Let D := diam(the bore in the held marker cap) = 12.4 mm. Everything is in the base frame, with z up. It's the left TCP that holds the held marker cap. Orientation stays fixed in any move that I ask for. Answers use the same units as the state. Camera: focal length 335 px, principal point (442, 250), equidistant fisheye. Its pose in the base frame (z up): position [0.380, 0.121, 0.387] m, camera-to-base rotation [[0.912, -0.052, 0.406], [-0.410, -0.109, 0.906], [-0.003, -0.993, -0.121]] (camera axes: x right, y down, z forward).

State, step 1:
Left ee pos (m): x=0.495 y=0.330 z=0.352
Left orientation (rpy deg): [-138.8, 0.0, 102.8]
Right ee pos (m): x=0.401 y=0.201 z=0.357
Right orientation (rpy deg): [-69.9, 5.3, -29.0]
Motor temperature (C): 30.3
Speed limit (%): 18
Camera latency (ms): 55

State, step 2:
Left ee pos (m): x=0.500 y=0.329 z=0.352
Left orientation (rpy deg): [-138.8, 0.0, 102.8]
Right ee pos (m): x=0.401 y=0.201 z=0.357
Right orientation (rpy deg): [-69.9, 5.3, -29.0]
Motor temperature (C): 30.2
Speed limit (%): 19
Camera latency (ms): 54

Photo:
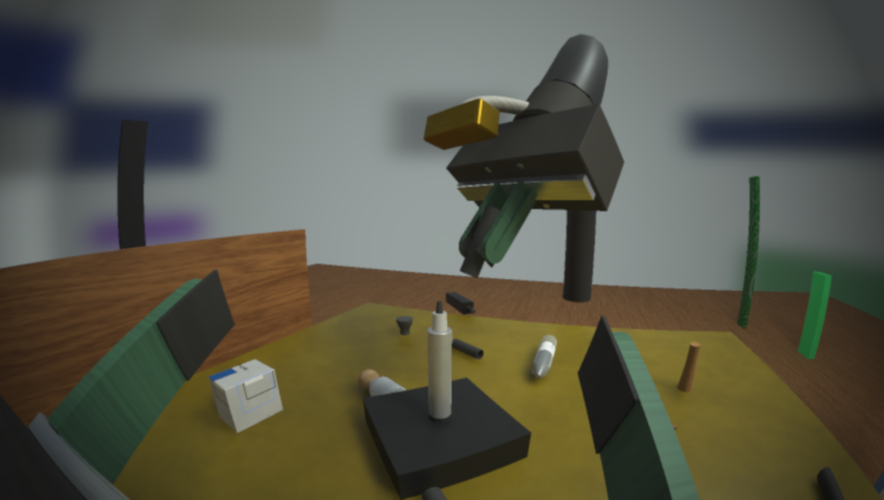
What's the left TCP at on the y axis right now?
0.329 m
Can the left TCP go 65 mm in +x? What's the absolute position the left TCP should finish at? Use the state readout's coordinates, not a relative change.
x=0.565 y=0.329 z=0.352
